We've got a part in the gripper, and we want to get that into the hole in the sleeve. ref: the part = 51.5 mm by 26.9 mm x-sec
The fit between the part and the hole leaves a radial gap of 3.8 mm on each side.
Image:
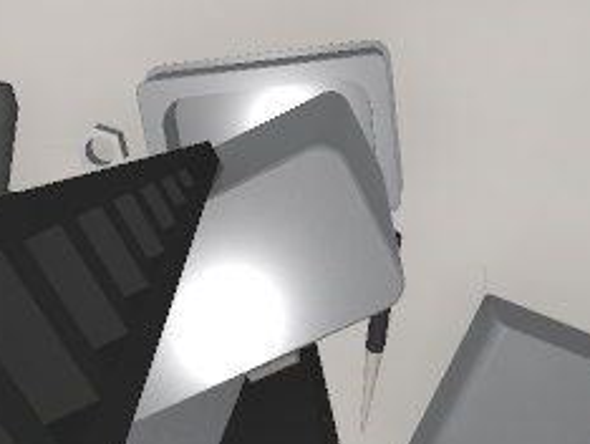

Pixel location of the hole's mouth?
(271, 148)

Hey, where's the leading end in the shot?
(268, 184)

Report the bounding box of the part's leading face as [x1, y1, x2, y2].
[148, 87, 387, 274]

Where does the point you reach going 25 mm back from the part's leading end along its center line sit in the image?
(256, 208)

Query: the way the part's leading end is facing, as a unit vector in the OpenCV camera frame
[0.00, -0.29, 0.96]

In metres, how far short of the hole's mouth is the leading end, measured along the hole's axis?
Can't tell exactly when looking along the axis: roughly 0.0250 to 0.0500 m. A look from the side would settle it.

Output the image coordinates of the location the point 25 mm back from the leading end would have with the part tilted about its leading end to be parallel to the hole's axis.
(257, 213)

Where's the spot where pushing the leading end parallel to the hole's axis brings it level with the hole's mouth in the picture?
(280, 148)

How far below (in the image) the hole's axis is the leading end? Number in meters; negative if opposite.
-0.0001

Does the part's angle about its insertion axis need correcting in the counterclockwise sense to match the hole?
No.

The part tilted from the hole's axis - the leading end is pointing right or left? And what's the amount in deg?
0°

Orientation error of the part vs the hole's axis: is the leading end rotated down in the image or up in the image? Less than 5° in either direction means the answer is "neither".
neither

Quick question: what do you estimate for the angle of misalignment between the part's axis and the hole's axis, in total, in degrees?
2
